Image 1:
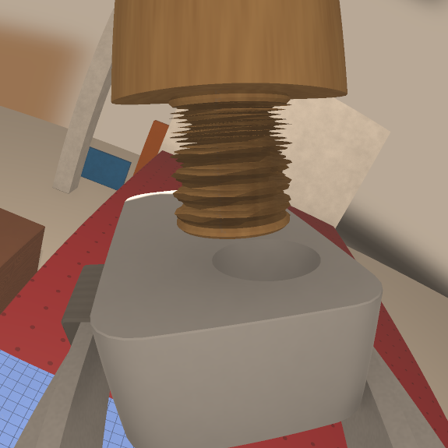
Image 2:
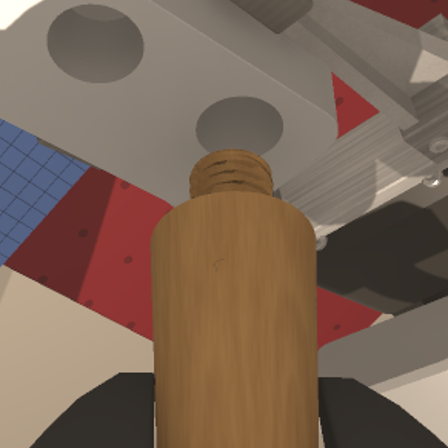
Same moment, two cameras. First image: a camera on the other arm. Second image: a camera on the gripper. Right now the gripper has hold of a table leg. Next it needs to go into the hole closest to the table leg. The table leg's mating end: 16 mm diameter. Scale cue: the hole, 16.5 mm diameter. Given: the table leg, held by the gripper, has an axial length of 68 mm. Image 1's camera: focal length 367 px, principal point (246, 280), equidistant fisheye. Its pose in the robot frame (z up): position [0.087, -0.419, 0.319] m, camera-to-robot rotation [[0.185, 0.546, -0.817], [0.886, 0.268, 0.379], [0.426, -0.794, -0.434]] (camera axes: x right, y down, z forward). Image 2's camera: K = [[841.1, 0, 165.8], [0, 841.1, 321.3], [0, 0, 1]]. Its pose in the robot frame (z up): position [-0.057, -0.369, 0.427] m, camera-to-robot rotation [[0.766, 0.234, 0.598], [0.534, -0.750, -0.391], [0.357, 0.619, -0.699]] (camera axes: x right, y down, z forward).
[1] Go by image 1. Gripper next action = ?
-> Shift the table leg 0.46 cm right and 0.34 cm to the far side. Then slide it straight in.

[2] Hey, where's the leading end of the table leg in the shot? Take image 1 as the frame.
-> (233, 222)

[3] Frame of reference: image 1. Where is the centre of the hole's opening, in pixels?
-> (266, 257)

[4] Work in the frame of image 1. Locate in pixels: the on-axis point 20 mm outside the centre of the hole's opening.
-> (264, 122)

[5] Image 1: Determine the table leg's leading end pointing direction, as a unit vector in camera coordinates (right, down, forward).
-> [0.02, 0.91, 0.42]

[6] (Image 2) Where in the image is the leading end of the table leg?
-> (231, 176)

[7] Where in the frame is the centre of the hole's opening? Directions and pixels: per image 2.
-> (239, 129)

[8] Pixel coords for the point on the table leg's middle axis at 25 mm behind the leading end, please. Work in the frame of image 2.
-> (233, 282)

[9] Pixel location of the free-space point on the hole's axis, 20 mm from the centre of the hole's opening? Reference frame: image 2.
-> (242, 211)

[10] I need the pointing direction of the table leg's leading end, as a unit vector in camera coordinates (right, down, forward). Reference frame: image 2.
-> [0.03, -0.83, 0.55]

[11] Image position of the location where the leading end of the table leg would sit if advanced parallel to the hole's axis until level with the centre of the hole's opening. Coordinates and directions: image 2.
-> (230, 150)

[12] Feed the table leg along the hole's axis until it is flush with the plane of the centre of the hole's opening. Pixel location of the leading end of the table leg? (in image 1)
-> (235, 267)

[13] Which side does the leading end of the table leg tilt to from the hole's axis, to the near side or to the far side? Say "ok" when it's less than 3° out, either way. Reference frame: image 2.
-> ok
